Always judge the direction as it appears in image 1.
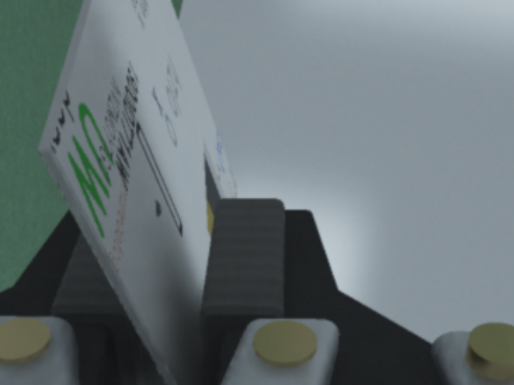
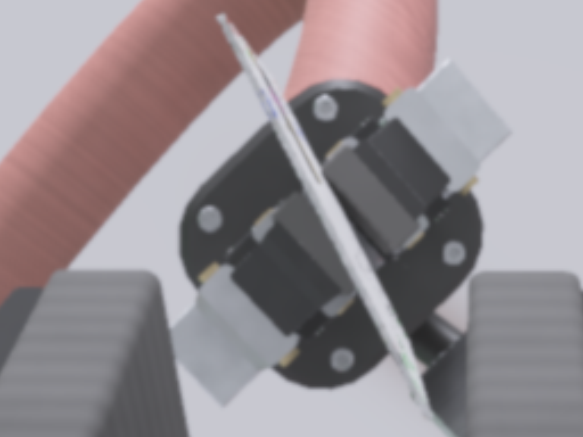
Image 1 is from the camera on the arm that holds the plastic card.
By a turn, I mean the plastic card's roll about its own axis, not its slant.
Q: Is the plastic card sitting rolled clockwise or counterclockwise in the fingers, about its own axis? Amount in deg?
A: counterclockwise, 15°
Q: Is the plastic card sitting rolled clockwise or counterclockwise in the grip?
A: counterclockwise
